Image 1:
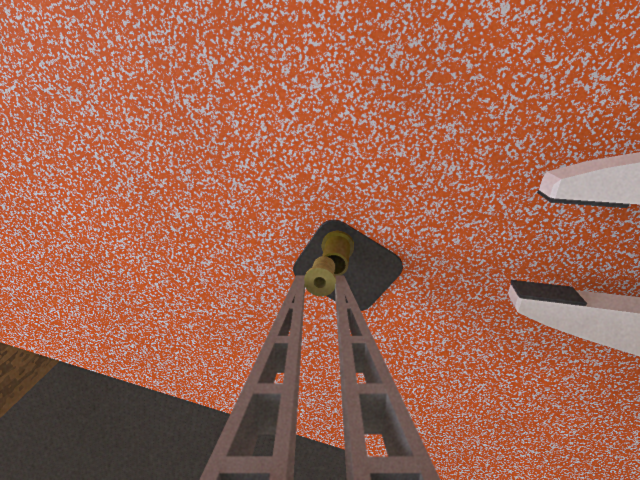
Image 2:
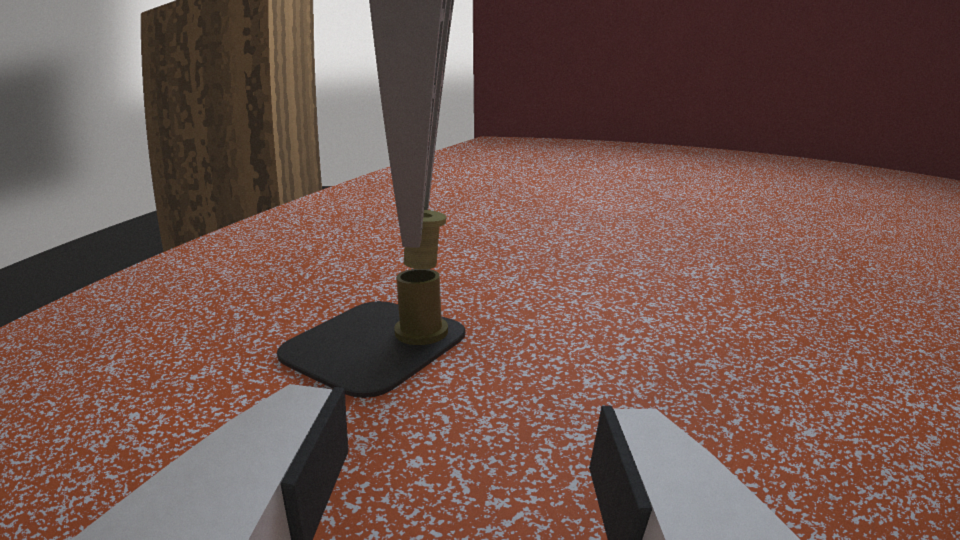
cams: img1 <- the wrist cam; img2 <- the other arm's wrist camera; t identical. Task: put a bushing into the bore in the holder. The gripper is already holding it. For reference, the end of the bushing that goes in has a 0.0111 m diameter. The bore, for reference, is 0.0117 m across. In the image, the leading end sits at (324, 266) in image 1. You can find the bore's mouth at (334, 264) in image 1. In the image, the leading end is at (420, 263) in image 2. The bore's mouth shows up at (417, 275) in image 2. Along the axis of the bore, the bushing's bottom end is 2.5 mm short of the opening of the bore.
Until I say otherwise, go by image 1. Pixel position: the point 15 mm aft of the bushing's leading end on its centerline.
(320, 280)

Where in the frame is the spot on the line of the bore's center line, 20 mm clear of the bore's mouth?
(330, 288)

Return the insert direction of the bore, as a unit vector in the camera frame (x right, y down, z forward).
[0.14, -0.48, 0.87]

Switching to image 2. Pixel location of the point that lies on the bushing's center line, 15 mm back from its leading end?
(423, 220)

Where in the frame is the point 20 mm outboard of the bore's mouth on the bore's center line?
(414, 216)

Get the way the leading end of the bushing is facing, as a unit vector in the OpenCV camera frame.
[-0.10, 0.94, 0.32]

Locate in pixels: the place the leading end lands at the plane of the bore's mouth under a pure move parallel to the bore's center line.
(420, 270)

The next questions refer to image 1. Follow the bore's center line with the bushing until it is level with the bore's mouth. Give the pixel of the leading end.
(324, 263)

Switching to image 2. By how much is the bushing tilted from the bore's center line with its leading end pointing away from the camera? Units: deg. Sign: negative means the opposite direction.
1

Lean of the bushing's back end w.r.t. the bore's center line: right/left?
Right

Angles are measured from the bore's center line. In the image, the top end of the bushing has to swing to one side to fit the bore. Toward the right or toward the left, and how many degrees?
Toward the left, 6°

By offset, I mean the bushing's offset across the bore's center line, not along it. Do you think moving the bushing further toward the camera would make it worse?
No

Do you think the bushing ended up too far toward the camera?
No

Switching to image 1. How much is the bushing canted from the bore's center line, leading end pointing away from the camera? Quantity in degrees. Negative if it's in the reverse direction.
6

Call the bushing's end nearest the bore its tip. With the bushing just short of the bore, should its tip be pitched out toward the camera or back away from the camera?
Out toward the camera

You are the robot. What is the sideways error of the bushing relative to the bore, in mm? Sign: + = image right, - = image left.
-4.9 mm

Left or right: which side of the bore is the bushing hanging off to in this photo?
left
